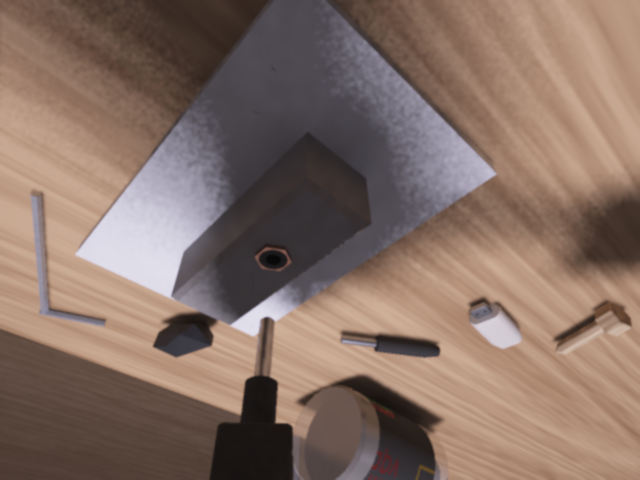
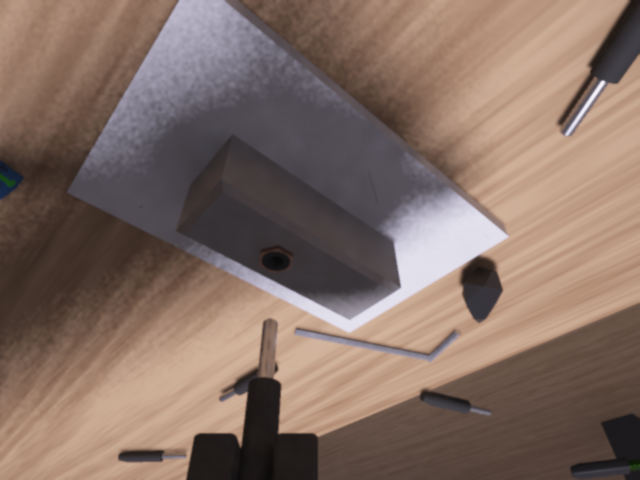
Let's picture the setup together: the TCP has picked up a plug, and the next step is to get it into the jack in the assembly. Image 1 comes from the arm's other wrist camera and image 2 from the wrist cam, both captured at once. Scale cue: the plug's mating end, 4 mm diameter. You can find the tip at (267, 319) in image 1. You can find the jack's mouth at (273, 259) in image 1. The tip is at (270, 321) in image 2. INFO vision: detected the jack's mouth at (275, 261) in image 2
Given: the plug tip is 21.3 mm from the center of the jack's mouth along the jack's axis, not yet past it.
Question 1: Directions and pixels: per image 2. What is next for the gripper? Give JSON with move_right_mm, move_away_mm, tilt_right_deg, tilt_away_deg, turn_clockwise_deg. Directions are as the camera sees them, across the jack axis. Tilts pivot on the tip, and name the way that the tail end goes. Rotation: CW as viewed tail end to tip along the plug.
{"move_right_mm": 0.0, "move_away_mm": 0.0, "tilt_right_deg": 0, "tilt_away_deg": 0, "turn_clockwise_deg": 0}
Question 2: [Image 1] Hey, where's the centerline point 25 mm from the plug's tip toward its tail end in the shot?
(258, 412)
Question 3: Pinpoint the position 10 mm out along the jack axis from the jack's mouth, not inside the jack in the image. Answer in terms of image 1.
(270, 286)
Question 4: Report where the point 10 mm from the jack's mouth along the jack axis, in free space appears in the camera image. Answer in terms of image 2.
(273, 287)
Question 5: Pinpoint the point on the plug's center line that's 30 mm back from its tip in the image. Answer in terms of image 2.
(260, 436)
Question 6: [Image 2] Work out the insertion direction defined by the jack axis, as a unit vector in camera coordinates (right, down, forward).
[0.00, -0.72, 0.69]
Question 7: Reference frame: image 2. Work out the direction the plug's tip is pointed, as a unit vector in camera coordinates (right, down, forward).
[0.00, -0.72, 0.69]
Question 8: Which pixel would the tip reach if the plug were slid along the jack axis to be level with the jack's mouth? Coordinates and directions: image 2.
(275, 261)
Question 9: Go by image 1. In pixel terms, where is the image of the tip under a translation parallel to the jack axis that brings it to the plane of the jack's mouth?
(273, 259)
